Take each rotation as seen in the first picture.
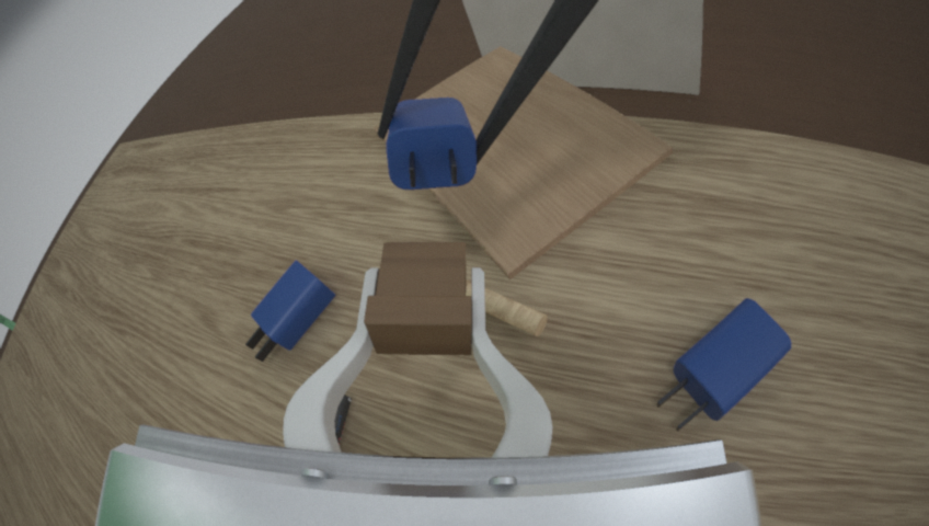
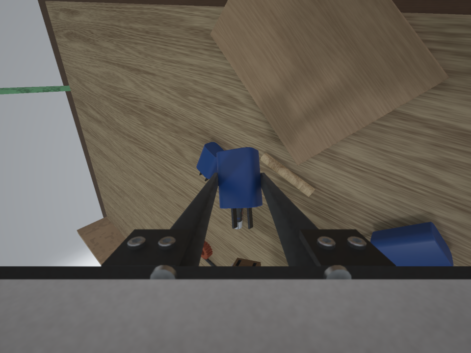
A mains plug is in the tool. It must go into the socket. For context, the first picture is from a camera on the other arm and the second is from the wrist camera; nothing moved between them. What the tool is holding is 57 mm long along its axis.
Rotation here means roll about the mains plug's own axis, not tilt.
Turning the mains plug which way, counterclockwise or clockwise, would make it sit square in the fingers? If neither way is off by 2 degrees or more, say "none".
clockwise
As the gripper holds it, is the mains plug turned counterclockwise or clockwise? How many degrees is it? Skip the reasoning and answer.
counterclockwise, 25 degrees
